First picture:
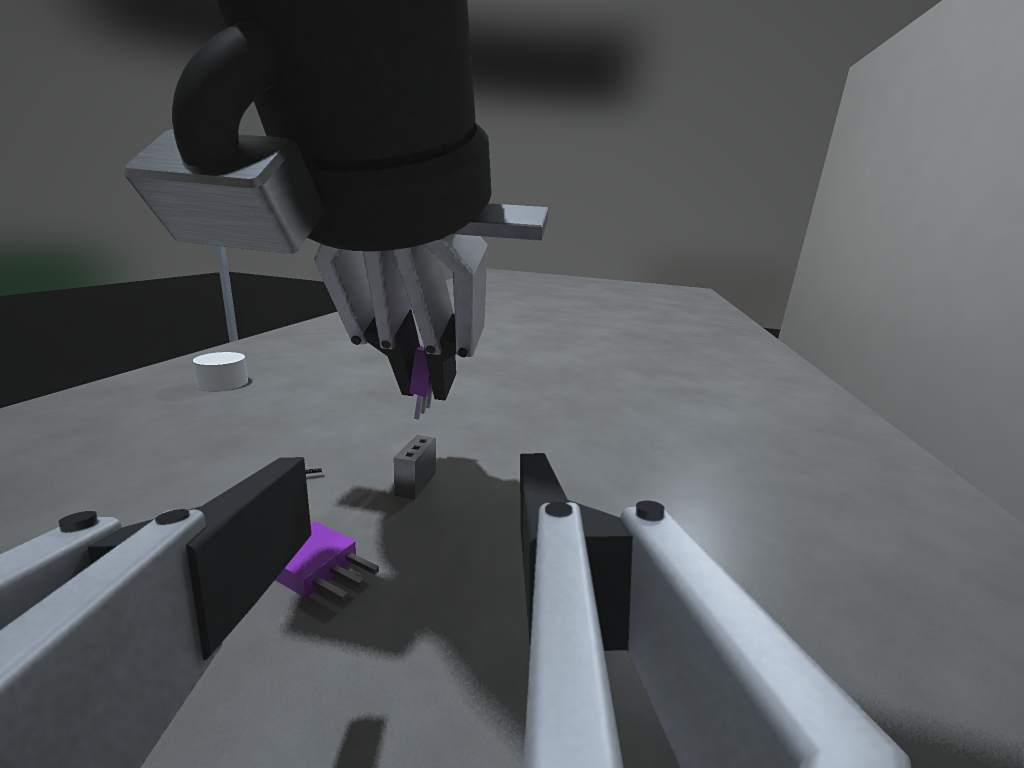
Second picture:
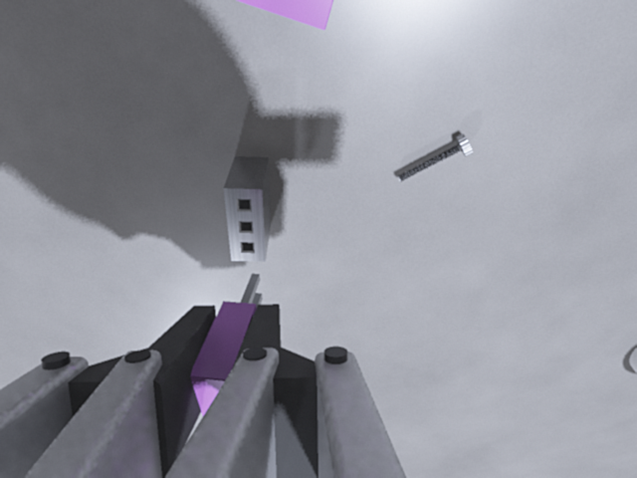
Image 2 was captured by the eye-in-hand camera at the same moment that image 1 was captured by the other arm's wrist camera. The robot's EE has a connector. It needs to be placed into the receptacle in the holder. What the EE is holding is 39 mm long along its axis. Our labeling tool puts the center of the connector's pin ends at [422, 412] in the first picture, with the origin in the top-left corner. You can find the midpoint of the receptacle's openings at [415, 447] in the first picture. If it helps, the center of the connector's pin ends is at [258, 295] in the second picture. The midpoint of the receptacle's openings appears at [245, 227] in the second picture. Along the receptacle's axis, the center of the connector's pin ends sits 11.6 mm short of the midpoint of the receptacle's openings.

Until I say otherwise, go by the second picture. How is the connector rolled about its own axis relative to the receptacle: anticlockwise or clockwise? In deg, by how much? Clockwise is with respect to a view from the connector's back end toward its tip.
Anticlockwise, 3 deg
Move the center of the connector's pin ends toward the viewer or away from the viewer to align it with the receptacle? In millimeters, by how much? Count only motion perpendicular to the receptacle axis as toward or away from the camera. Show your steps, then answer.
The second picture: tip at [258, 295], receptacle at [245, 227]
The first picture: tip at [422, 412], receptacle at [415, 447]
Let g be the gap along the axis, d the offset away from the second picture's camera, and s the offset to the right in the second picture
s ≈ 7.7 mm
In the second picture it looks 20.2 mm out along the axis: 0.58 g + 0.81 d - 0.04 s = 20.2
In the first picture it looks 18.7 mm out along the axis: 0.89 g + 0.38 d + 0.27 s = 18.7
Solving: g = 11.3 mm, d = 17.2 mm
Final answer: Toward, 17.2 mm
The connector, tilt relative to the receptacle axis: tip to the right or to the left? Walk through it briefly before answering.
Tip at [258, 295]
10 mm back along its center line: [250, 319]
If it were straight, that would be at [255, 319]
The difference has a component of 4.8 px to the left
At about 3.41 px/mm, that's 4.8 / 3.41 = 1.4 mm
Its back end leans asin(1.4 / 10) = 8° that way, so its tip points to the right
Final answer: Right
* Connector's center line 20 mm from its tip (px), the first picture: [427, 379]
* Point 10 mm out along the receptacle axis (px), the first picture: [415, 429]
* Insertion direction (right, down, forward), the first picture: [-0.06, 0.94, 0.33]
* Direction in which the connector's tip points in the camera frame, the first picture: [-0.20, 0.91, 0.36]
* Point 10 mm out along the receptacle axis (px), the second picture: [241, 246]
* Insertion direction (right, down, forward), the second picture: [-0.02, -0.60, 0.80]
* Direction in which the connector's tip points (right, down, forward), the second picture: [0.12, -0.59, 0.80]
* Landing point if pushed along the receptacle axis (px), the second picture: [262, 271]
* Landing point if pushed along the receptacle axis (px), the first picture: [422, 431]
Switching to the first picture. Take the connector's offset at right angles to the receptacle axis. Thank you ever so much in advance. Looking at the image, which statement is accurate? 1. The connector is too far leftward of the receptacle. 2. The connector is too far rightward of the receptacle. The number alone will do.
2
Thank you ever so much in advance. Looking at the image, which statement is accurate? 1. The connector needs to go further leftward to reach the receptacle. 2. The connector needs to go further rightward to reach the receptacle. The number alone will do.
1
